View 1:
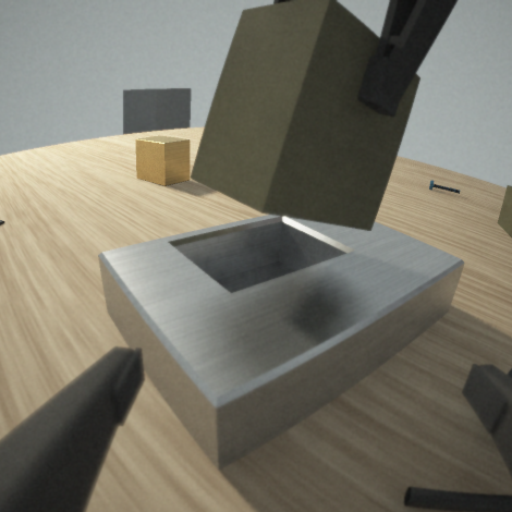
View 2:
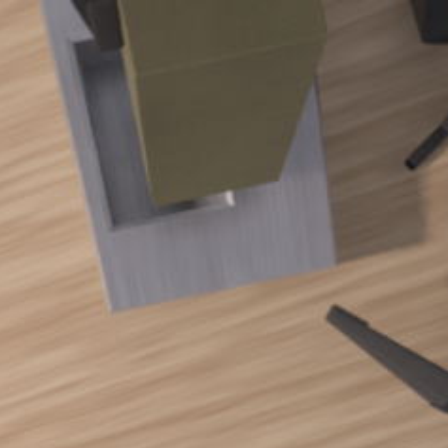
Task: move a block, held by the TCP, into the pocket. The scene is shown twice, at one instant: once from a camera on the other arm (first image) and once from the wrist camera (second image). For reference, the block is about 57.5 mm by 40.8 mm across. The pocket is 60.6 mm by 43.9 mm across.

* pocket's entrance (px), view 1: (262, 245)
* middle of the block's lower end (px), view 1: (285, 204)
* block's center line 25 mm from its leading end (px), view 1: (306, 138)
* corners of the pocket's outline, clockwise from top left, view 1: (173, 242), (282, 217), (349, 249), (232, 289)
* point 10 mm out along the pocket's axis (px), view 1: (264, 223)
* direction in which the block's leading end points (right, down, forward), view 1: [-0.29, 0.92, 0.28]
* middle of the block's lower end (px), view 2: (198, 106)
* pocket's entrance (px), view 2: (152, 123)
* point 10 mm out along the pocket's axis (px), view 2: (152, 116)
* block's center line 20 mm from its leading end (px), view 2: (199, 63)
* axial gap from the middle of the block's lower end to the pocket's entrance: 22.7 mm
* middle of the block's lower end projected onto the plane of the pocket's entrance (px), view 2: (194, 125)
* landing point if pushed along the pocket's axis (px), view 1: (279, 261)
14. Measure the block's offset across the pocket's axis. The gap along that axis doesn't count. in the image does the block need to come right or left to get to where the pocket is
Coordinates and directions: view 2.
left
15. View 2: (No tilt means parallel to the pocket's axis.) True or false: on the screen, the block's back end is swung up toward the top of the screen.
True
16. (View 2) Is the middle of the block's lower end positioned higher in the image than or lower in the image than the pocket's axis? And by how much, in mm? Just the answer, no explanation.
0.3 mm lower
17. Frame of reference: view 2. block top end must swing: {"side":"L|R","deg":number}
{"side":"R","deg":2}
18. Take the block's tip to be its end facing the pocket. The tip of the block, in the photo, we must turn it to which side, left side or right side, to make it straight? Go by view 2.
left
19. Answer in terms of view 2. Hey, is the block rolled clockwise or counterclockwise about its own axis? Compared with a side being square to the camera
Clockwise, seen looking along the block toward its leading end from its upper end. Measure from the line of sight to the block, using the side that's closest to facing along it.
counterclockwise
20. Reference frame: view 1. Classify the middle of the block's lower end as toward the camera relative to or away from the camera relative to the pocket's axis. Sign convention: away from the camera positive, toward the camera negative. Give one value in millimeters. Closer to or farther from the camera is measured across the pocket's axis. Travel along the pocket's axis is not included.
-13.0
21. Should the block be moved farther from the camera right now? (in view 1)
Yes
